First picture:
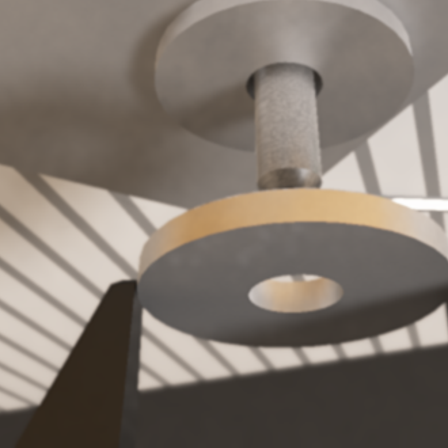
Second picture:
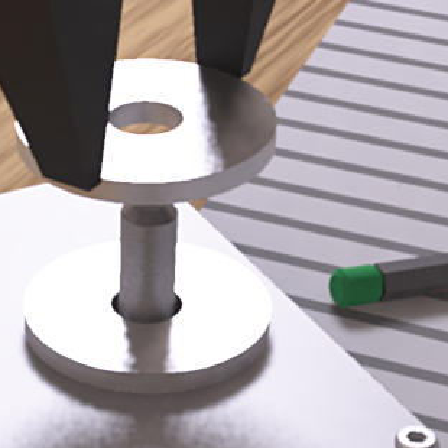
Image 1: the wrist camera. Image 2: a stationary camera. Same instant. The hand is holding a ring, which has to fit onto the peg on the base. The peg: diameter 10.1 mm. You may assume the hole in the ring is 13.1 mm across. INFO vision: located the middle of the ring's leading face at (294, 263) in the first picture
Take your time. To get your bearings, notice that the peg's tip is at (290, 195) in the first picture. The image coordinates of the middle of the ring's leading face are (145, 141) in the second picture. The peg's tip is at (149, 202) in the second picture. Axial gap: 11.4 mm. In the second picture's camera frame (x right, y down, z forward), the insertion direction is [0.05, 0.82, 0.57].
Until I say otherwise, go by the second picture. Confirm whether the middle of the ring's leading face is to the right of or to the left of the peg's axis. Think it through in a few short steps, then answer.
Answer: Leading end at (145, 141), peg at (149, 202)
Gap along the axis ≈ 11.4 mm
Pushed straight on, it lands at (143, 200)
Its miss has a component of 6.1 px left
Scale that way ≈ 5.83 px/mm
Offset = 6.1 / 5.83 = 1.0 mm
Final answer: Left
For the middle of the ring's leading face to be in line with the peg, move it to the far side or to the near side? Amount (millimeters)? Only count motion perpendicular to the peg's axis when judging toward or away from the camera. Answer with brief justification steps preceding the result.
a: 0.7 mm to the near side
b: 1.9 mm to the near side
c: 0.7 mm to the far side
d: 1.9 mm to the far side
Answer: The second picture: leading end at (145, 141), peg at (149, 202)
The first picture: leading end at (294, 263), peg at (290, 195)
Let g be the gap along the axis, d the offset away from the second picture's camera, and s the offset to the right in the second picture
s ≈ -1.1 mm
In the second picture it looks 10.2 mm out along the axis: 0.87 g + 0.5 d = 10.2
In the first picture it looks 0.1 mm across the axis (right is positive): 0.88 d + 0.48 s = 0.1
Solving: g = 11.3 mm, d = 0.7 mm
Final answer: a
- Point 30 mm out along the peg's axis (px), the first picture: (301, 405)
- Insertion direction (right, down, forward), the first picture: [-0.02, -0.77, 0.64]
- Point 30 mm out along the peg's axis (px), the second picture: (154, 43)
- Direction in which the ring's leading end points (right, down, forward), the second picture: [0.05, 0.82, 0.57]
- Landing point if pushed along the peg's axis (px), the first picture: (290, 191)
